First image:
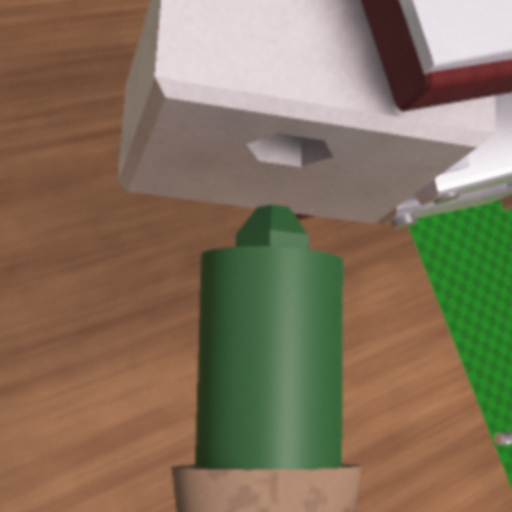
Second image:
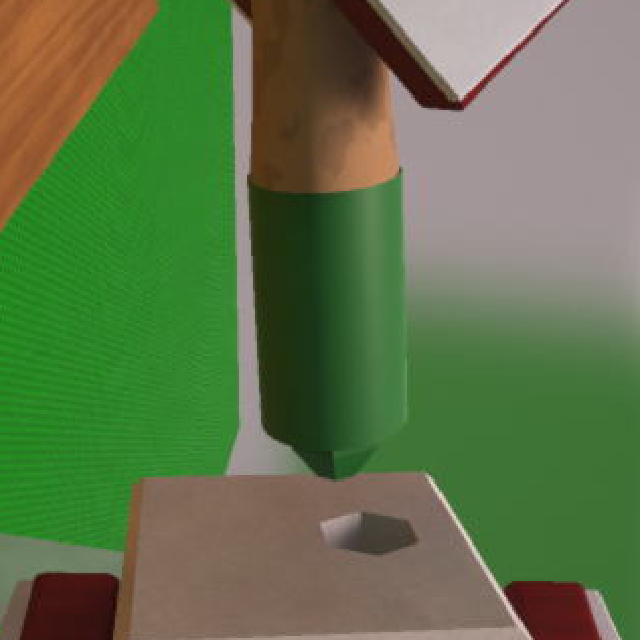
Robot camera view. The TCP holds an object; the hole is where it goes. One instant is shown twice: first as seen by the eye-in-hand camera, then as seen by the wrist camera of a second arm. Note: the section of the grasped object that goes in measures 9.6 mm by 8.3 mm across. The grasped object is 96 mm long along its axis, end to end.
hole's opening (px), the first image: (290, 150)
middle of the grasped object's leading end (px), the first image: (273, 208)
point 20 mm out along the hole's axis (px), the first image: (283, 319)
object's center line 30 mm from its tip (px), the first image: (269, 467)
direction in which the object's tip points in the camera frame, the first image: [0.01, -0.99, 0.14]
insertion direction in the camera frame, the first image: [0.04, -0.97, 0.23]
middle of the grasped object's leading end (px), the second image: (336, 471)
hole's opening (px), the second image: (369, 532)
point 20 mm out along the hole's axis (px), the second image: (377, 337)
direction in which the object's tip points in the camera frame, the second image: [0.04, 0.97, 0.26]
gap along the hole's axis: 0.0062 m
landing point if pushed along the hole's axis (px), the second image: (334, 530)
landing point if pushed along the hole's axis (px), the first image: (276, 159)
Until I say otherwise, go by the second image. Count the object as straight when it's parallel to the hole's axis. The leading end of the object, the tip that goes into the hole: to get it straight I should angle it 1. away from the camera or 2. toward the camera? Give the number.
2
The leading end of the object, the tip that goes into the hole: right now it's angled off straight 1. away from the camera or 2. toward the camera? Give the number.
1
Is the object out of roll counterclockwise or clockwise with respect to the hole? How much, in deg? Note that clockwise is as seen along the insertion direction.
clockwise, 10°
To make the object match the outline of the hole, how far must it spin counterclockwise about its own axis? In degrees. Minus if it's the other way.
10
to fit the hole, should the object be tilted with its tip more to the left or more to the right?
left
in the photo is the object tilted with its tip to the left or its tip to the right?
right
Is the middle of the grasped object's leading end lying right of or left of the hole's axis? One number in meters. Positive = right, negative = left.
-0.0034
